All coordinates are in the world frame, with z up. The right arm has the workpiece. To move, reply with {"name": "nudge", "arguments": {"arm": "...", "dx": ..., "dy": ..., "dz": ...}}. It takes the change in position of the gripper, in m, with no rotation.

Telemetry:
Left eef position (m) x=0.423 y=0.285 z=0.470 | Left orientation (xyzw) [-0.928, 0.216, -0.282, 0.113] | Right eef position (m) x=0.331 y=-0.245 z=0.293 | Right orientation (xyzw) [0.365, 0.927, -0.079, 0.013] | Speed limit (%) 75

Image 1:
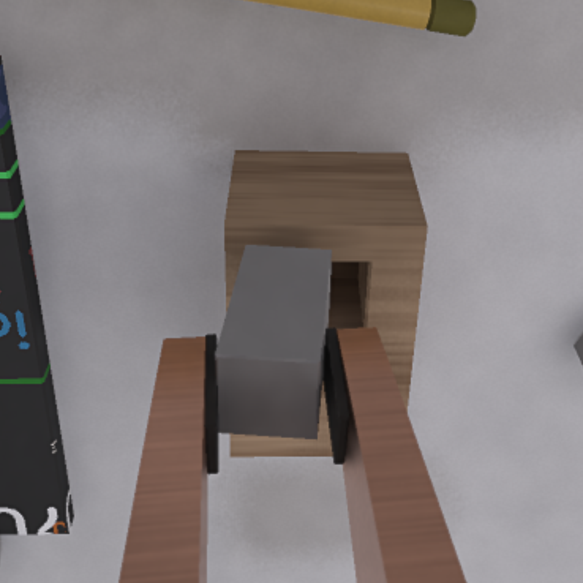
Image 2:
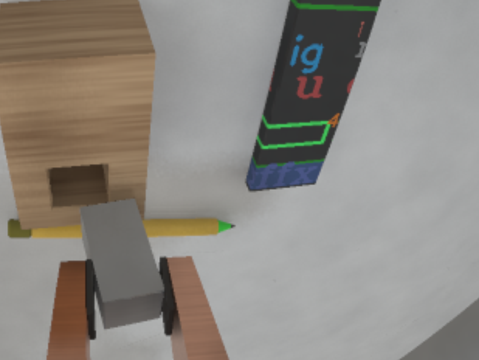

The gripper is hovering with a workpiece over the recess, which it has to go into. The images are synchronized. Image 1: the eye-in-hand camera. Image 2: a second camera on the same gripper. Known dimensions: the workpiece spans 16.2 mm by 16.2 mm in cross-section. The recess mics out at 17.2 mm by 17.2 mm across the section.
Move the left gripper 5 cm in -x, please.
{"name": "nudge", "arguments": {"arm": "left", "dx": -0.050, "dy": 0.000, "dz": 0.000}}
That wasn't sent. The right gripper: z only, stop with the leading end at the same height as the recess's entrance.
{"name": "nudge", "arguments": {"arm": "right", "dx": 0.000, "dy": 0.000, "dz": -0.006}}
